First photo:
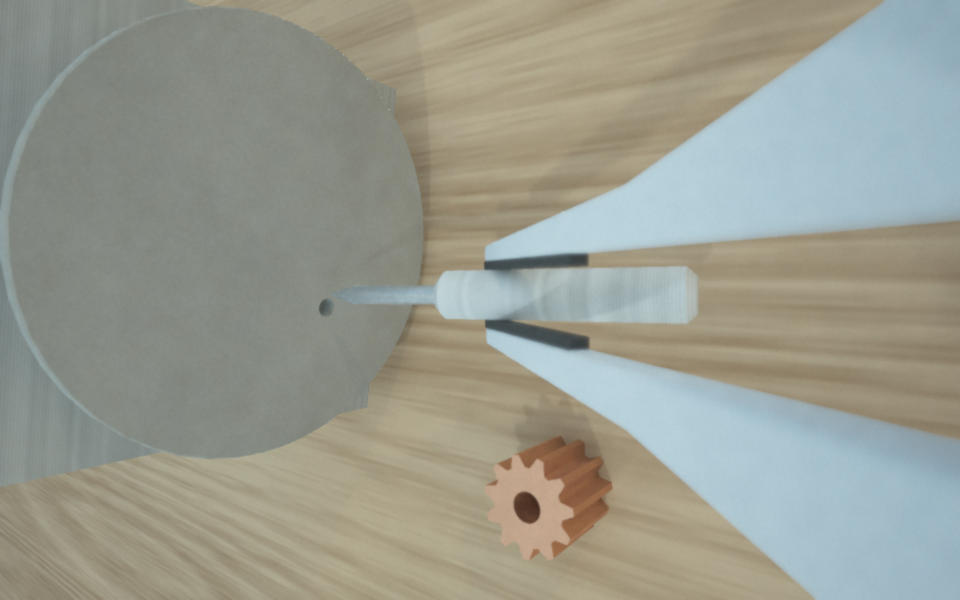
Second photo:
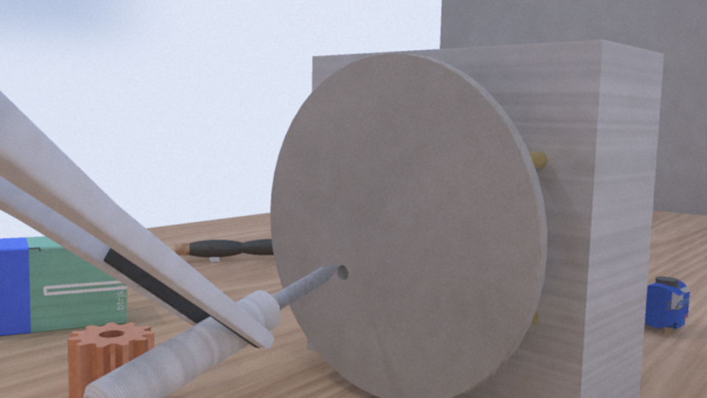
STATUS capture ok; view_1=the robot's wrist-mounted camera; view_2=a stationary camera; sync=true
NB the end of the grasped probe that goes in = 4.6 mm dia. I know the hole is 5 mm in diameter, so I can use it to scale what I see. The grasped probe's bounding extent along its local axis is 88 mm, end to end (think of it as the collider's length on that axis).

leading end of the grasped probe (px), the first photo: [332, 294]
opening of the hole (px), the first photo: [326, 307]
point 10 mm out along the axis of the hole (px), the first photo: [351, 312]
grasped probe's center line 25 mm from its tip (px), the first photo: [416, 294]
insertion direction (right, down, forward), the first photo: [-0.81, -0.11, 0.58]
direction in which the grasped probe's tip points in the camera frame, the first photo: [-0.92, 0.01, 0.40]
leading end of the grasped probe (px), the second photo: [338, 265]
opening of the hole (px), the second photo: [342, 272]
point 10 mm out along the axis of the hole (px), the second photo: [320, 277]
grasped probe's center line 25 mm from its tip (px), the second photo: [285, 297]
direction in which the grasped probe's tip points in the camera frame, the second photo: [0.58, -0.28, 0.77]
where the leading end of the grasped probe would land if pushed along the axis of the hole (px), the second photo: [352, 263]
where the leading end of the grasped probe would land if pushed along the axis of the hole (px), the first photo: [316, 291]
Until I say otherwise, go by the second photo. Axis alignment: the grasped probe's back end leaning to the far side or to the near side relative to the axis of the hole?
near side
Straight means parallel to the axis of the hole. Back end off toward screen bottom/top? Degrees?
Toward screen bottom, 13.7°
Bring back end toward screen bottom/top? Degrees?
Toward screen top, 13.7°
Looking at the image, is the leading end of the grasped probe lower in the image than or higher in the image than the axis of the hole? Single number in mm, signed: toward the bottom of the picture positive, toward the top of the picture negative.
-2.4
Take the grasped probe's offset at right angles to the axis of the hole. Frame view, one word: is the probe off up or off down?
up
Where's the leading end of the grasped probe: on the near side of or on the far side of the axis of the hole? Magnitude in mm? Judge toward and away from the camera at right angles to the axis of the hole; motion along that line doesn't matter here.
5.3 mm to the near side
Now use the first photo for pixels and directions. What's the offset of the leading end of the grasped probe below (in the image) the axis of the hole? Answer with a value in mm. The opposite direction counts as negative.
-3.6
